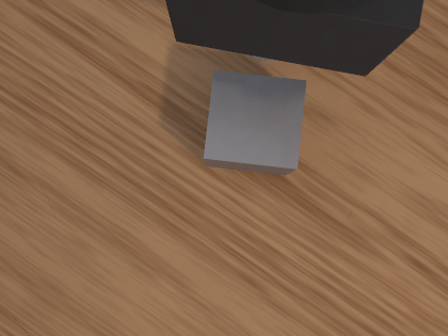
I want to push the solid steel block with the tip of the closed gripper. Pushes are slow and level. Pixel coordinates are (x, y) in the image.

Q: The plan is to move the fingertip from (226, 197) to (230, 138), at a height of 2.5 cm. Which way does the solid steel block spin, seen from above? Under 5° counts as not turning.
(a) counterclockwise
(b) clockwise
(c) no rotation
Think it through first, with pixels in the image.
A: In the image, it goes mostly up.
The center of mass is at (252, 126).
The push's line passes left of the center of mass.
Pushing up, left of the center of mass, turns it clockwise.
Answer: b
